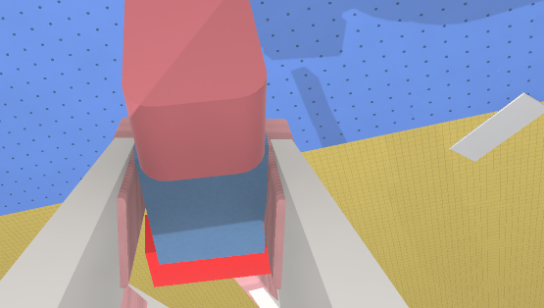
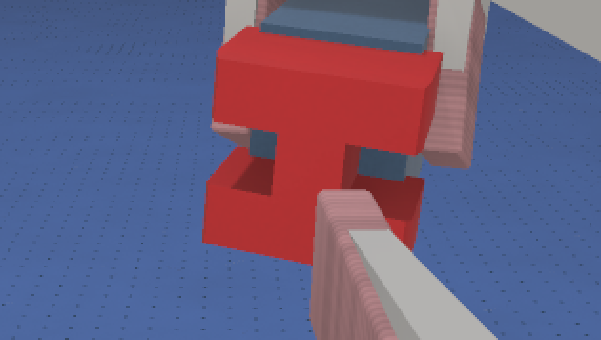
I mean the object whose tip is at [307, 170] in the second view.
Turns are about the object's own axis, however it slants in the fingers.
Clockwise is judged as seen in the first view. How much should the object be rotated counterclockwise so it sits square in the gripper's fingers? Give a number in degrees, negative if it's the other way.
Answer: -5.6
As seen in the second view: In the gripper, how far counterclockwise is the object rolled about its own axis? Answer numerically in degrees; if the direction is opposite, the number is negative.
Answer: -5.6
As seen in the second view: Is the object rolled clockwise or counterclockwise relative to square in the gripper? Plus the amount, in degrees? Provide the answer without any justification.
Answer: Clockwise, 5.6 degrees
